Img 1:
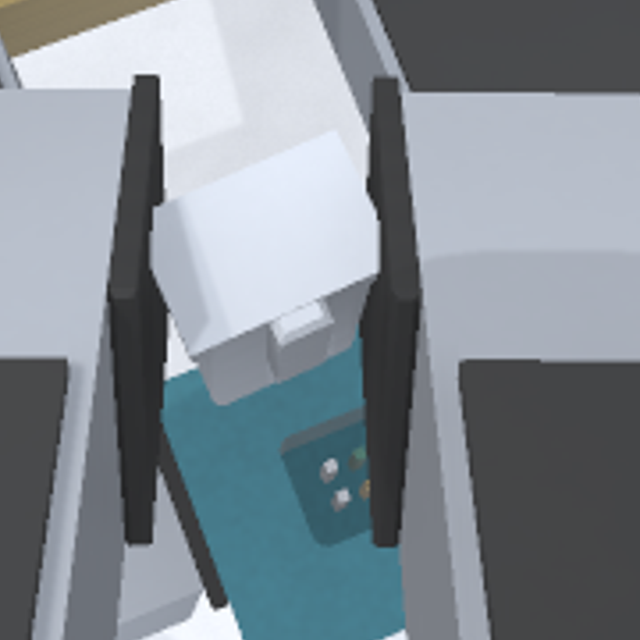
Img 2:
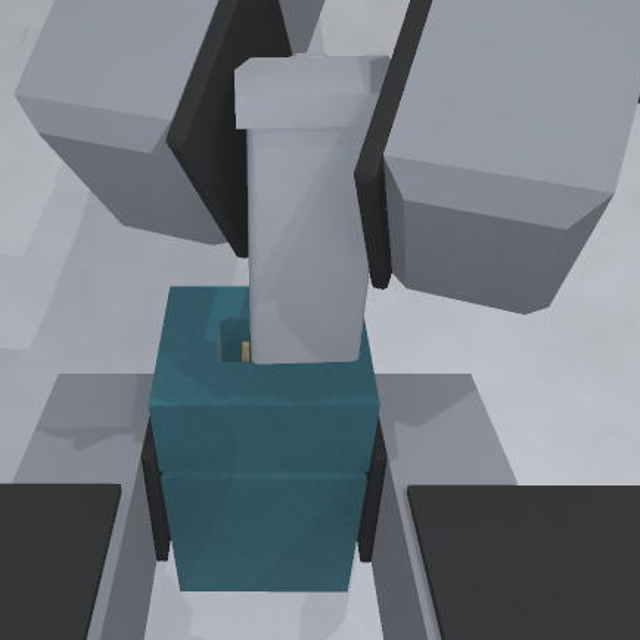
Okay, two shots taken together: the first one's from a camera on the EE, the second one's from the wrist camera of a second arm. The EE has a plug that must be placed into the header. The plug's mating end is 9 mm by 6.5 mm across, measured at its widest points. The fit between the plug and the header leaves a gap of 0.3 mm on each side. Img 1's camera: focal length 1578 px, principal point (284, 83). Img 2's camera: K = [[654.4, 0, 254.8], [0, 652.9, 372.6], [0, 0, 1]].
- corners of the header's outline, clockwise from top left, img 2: (220, 318), (308, 318), (311, 362), (216, 362)
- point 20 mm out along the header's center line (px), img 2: (264, 158)
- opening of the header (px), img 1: (368, 466)

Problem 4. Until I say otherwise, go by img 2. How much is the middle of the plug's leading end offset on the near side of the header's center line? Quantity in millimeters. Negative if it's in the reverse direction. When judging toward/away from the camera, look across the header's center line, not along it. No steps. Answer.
9.1

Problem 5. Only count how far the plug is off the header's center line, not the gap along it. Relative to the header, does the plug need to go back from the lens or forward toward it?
Back from the lens, 9.1 mm.

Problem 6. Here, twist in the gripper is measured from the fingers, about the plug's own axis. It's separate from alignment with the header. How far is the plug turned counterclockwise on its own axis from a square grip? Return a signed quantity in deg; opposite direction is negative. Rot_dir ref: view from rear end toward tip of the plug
25
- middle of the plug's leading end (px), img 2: (302, 340)
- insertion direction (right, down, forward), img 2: [0.01, 0.73, 0.68]
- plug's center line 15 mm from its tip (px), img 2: (310, 180)
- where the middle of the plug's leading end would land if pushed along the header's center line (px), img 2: (299, 401)
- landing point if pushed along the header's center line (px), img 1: (263, 349)
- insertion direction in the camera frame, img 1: [-0.01, 0.33, 0.94]

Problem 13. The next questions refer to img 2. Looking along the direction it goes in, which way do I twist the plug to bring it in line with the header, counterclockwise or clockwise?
Twist it 3° clockwise.

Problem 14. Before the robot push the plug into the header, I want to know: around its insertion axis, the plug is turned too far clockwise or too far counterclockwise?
Too far counterclockwise

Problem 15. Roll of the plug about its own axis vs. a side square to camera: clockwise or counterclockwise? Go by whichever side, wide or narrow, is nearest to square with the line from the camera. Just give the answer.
counterclockwise
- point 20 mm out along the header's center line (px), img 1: (393, 427)
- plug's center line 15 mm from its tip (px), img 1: (264, 273)
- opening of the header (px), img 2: (264, 339)
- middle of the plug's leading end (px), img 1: (264, 327)

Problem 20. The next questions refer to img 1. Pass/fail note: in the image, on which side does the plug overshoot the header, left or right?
Left

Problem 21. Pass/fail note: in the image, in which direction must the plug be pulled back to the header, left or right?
Right
